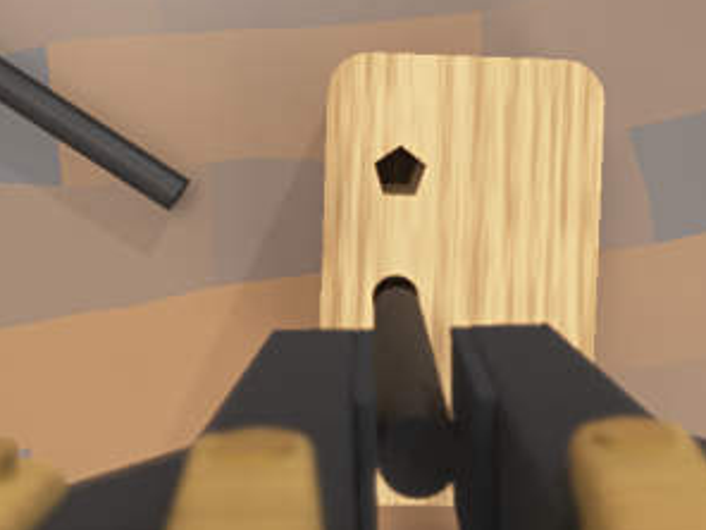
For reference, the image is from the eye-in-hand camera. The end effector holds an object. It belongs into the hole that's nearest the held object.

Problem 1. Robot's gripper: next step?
It's lined up and straight, so push it straight in.
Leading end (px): [397, 311]
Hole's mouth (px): [395, 298]
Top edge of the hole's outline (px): [395, 275]
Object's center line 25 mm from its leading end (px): [402, 348]
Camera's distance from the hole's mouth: 17.4 cm

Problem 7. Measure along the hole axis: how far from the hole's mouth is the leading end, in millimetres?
Unclear from nearly end-on: about 8 to 26 mm. A side view would help.
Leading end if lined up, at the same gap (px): [397, 311]
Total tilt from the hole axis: 0 degrees
